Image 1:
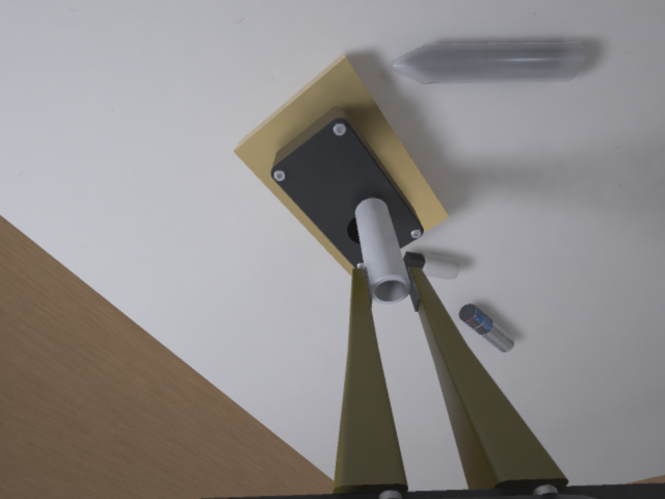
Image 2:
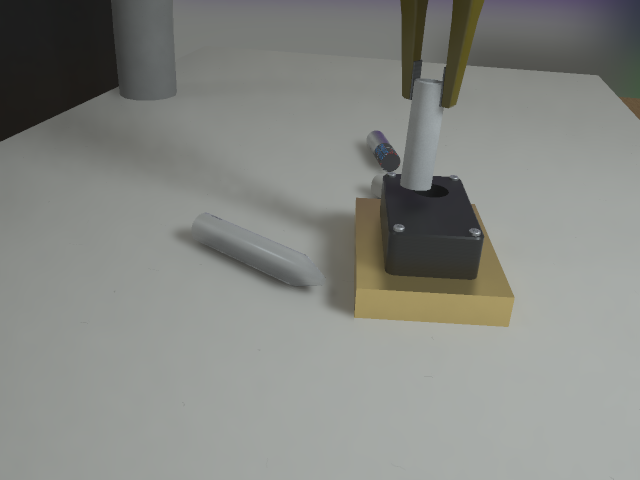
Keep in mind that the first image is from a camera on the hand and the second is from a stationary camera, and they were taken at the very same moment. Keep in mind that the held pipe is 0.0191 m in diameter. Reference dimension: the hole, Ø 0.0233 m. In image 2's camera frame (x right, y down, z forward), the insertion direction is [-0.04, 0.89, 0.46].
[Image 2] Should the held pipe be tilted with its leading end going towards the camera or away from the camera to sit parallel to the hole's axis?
away
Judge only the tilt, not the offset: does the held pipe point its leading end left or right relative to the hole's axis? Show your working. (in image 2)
Leading end at (415, 185)
50 mm back along its center line: (427, 104)
If it were straight, that would be at (424, 105)
The difference has a component of 2.6 px right
At about 1.73 px/mm, that's 2.6 / 1.73 = 1.5 mm
Its rear end leans asin(1.5 / 50) = 2° that way, so its leading end points left
Answer: left
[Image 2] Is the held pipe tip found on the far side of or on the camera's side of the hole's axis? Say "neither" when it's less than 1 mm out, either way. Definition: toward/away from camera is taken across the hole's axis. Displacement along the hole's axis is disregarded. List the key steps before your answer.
Image 2: leading end at (415, 185), hole at (430, 190)
Image 1: leading end at (371, 212), hole at (365, 229)
Let g be the gap along the axis, d the offset away from image 2's camera, and s the offset to the right in image 2
s ≈ -9.6 mm
In image 2 it looks 1.8 mm out along the axis: 0.93 g + 0.37 d = 1.8
In image 1 it looks -9.2 mm out along the axis: 0.53 g + 0.81 d + 0.23 s = -9.2
Solving: g = 7.3 mm, d = -13.4 mm
Answer: camera's side
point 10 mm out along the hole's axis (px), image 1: (367, 238)
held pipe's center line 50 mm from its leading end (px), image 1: (385, 270)
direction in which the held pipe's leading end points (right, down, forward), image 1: [-0.05, -0.64, 0.77]
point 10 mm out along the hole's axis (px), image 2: (432, 175)
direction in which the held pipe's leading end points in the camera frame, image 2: [-0.08, 0.92, 0.39]
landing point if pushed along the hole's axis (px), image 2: (414, 196)
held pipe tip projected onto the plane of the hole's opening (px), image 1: (370, 206)
